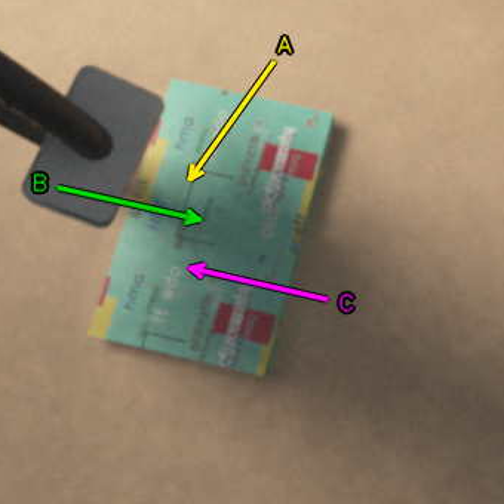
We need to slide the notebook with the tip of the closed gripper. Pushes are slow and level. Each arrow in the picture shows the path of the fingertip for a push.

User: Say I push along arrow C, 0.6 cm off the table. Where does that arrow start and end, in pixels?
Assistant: From (326, 299) to (190, 268)

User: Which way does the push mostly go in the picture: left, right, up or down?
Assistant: left

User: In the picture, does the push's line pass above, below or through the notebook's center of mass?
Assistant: Below it

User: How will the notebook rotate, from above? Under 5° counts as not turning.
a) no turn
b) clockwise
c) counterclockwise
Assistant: b
